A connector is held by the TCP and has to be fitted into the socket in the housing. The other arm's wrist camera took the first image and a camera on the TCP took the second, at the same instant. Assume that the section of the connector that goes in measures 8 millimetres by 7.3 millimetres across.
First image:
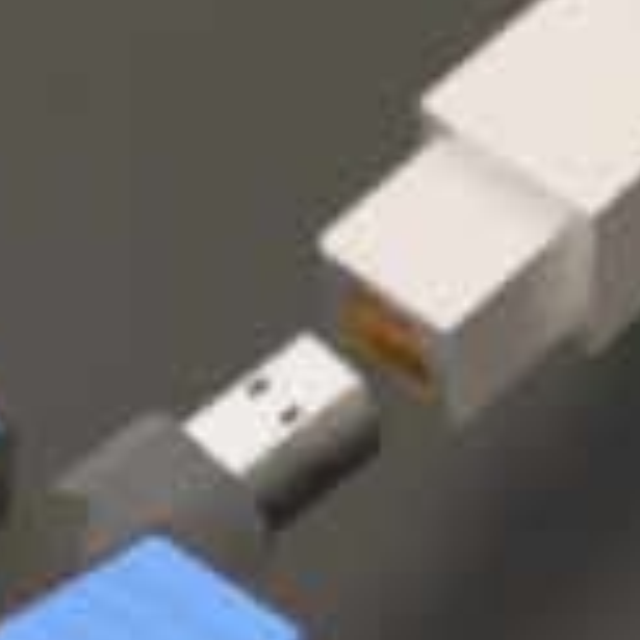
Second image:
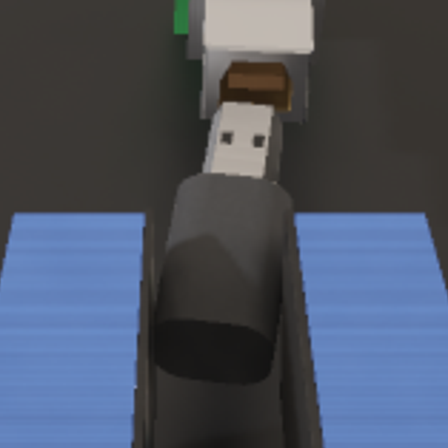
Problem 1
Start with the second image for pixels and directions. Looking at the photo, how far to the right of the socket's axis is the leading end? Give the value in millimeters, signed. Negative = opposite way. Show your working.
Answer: Leading end at (248,124), socket at (256,86)
Gap along the axis ≈ 4.0 mm
Pushed straight in, it lands at (248,100)
Its miss has a component of 7.8 px to the left
Scale that way ≈ 8.67 px/mm
Offset = 7.8 / 8.67 = 0.9 mm
=> -0.9
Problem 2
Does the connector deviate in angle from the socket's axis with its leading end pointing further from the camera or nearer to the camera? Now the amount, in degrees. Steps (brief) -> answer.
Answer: Leading end at (248,124)
30 mm back along its center line: (213,340)
If it were straight, that would be at (247,333)
The difference has a component of 10.1 px further from the camera
At about 6.35 px/mm, that's 10.1 / 6.35 = 1.6 mm
Its rear end leans asin(1.6 / 30) = 3° that way, so its leading end points nearer to the camera
=> nearer, 3°
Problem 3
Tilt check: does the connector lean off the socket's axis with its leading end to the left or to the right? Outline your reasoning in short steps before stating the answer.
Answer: Leading end at (248,124)
30 mm back along its center line: (213,340)
If it were straight, that would be at (247,333)
The difference has a component of 33.9 px to the left
At about 10.0 px/mm, that's 33.9 / 10.0 = 3.4 mm
Its rear end leans asin(3.4 / 30) = 7° that way, so its leading end points to the right
=> right
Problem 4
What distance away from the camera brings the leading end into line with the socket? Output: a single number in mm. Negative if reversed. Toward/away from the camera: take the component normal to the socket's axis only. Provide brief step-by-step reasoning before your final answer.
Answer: The second image: leading end at (248,124), socket at (256,86)
The first image: leading end at (342,386), socket at (386,338)
Let g be the gap along the axis, d the offset away from the second image's camera, and s the offset to the right in the second image
s ≈ -0.9 mm
In the second image it looks 4.3 mm out along the axis: 0.68 g + 0.73 d = 4.3
In the first image it looks 4.6 mm out along the axis: 0.9 g + 0.37 d - 0.25 s = 4.6
Solving: g = 4.0 mm, d = 2.2 mm
=> -2.2
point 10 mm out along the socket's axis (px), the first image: (290,423)
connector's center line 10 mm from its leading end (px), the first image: (235,467)
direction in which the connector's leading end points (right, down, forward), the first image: [0.74, -0.62, 0.28]
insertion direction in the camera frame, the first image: [0.66, -0.65, 0.37]
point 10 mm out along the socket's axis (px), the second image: (256,147)
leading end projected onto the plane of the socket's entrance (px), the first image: (380,352)
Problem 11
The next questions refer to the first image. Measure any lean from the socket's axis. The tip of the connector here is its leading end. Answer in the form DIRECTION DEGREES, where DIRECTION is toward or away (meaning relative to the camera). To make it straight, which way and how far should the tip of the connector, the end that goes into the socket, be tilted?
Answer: away 6
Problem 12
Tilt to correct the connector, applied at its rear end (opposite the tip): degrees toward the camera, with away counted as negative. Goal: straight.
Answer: 6°
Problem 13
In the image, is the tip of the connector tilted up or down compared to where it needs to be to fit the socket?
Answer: down
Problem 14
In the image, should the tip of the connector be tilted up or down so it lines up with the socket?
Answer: up
